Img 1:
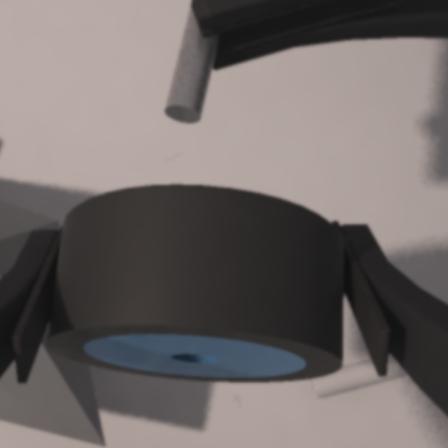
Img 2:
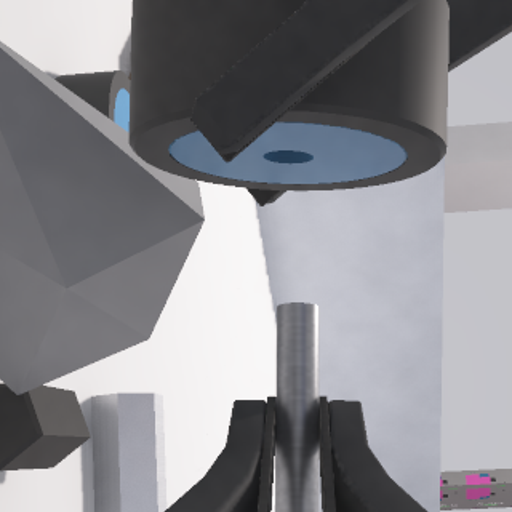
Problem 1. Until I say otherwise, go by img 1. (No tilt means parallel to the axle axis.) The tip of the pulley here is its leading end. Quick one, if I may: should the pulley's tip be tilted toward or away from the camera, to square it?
Toward
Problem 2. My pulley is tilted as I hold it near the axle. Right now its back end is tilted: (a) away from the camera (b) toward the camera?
b
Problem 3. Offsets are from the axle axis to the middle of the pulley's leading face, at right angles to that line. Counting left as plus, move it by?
8.3 mm
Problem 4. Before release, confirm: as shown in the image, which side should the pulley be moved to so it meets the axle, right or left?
Left
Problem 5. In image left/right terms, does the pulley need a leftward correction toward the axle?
Yes
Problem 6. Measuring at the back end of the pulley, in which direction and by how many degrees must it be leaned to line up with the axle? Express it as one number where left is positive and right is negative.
+7°
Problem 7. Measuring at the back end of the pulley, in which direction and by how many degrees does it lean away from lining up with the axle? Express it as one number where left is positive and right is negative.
-7°
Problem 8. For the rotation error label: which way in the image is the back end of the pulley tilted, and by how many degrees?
Right, 7°
